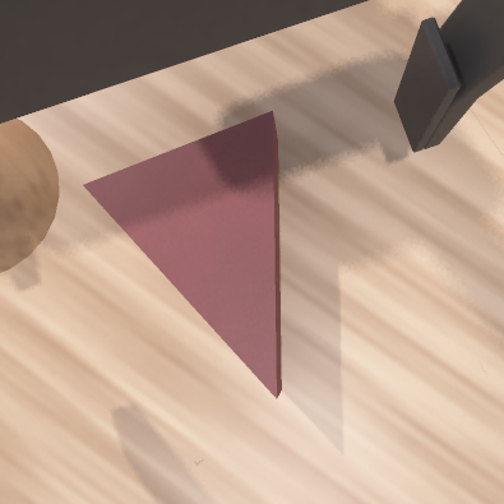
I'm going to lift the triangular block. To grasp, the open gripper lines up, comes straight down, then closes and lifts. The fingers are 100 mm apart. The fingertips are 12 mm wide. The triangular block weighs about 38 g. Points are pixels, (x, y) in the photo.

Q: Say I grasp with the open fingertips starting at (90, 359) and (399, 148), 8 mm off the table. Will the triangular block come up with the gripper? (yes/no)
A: yes
